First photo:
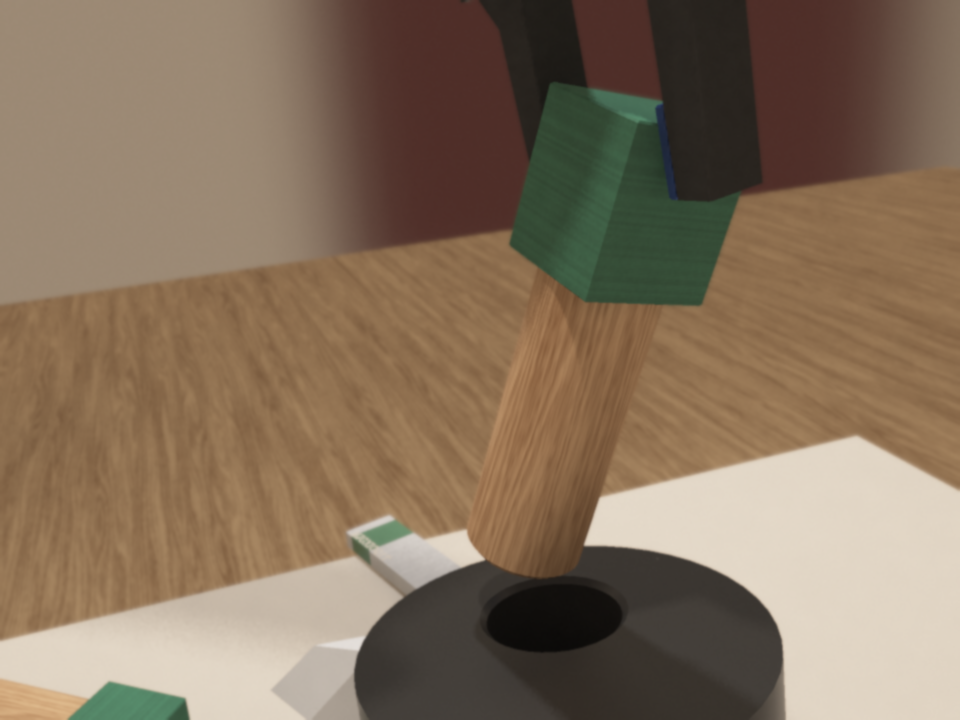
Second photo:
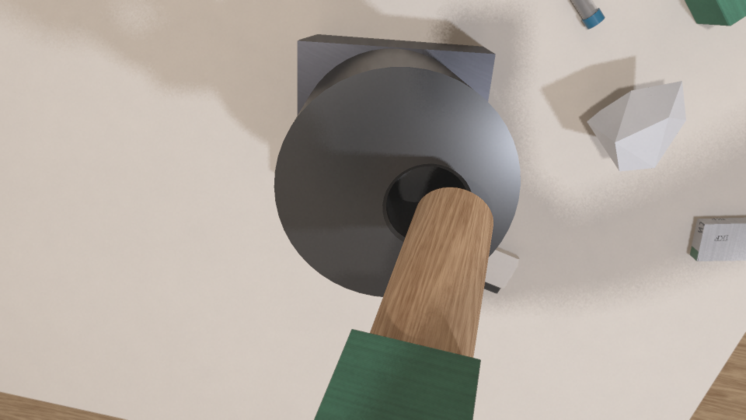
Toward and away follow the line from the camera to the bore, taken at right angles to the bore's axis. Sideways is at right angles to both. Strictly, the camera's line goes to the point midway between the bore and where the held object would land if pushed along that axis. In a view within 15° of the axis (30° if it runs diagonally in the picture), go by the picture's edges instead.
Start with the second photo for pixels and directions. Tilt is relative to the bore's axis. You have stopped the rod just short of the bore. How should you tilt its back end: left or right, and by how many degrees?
Right, 21°

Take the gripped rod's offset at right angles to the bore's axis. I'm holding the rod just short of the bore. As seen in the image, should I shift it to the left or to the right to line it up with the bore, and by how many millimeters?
To the left, 8.7 mm

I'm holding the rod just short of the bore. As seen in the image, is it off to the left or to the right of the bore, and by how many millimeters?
To the right, 8.7 mm

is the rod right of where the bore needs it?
yes

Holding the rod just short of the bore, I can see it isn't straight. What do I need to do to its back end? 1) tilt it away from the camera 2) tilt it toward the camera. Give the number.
2

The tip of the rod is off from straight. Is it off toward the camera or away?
toward

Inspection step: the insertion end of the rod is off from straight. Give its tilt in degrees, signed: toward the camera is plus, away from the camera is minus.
6°
